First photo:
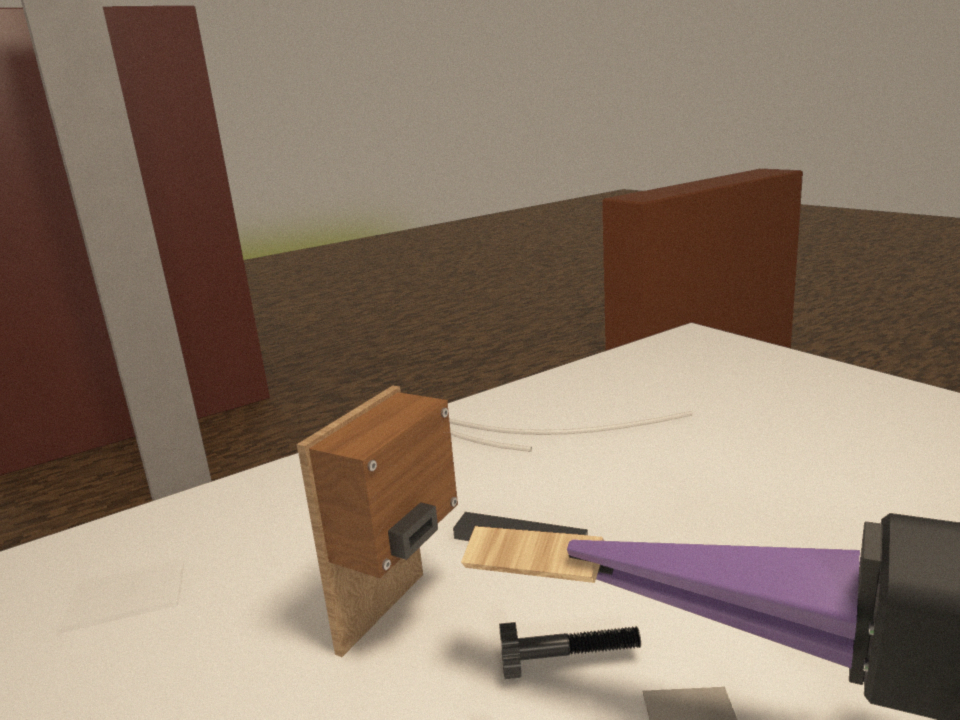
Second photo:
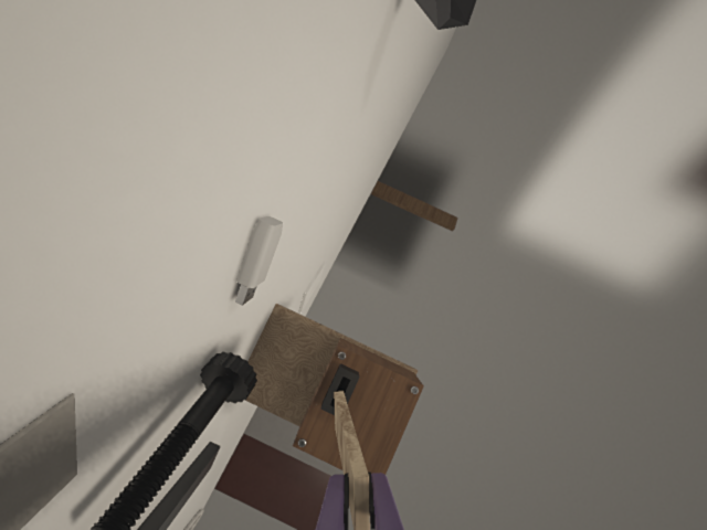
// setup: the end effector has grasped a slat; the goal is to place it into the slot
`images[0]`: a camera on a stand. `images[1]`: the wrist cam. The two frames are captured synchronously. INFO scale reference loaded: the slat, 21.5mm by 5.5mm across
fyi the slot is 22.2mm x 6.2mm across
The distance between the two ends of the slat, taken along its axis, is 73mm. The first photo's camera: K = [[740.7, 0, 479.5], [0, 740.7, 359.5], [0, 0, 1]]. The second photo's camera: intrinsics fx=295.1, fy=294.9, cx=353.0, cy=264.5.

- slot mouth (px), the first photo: [421, 532]
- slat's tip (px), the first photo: [470, 546]
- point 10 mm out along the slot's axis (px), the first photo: [436, 536]
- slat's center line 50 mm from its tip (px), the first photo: [555, 555]
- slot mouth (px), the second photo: [340, 392]
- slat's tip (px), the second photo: [339, 409]
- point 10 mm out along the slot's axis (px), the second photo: [339, 397]
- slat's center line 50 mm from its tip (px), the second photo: [352, 464]
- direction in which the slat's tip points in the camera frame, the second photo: [-0.16, 0.00, 0.99]
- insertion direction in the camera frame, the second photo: [-0.01, 0.08, 1.00]
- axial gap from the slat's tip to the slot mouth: 32.0 mm
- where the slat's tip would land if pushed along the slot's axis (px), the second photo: [341, 390]
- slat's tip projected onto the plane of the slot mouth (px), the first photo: [419, 533]
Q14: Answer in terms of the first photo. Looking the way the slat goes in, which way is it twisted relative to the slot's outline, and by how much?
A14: Counterclockwise, 27°
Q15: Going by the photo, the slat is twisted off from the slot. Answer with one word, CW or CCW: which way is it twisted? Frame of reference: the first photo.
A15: CCW
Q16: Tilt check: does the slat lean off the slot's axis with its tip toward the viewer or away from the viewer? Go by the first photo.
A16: away
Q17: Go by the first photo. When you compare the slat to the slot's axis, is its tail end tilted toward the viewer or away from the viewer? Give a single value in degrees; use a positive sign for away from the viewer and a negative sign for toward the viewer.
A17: -6
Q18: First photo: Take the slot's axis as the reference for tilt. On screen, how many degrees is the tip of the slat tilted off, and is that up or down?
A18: 8°, down
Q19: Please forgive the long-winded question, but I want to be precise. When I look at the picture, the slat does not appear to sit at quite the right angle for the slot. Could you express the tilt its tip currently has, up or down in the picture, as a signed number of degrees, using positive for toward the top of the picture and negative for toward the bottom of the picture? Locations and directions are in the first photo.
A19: -8°
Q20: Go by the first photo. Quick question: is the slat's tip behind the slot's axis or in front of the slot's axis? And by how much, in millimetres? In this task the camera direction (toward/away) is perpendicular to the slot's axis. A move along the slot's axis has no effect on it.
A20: in front, 0.9 mm
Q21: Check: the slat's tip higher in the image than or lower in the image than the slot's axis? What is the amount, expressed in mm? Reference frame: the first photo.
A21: lower, 0.9 mm
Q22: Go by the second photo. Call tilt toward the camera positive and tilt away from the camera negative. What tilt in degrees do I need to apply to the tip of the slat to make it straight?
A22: -3°
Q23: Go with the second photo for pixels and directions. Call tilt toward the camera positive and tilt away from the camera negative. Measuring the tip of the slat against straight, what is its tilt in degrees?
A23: +3°
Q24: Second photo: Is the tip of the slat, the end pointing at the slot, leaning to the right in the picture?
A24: No
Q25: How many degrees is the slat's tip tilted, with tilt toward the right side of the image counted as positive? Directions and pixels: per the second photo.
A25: -9°
